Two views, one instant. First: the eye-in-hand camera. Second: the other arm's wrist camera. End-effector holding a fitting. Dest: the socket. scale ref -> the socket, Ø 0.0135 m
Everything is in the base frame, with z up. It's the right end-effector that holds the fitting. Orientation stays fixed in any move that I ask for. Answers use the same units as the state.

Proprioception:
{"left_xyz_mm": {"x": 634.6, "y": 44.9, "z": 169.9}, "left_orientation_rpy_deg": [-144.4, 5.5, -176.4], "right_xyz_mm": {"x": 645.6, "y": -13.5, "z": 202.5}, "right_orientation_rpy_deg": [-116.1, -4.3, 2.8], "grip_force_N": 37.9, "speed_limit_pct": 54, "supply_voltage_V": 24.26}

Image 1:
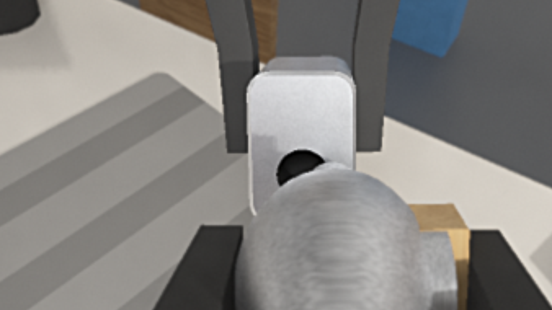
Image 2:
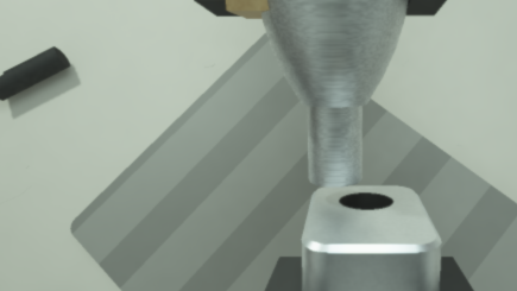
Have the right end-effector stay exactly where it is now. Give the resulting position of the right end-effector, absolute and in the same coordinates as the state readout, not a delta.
{"x": 645.6, "y": -13.5, "z": 202.5}
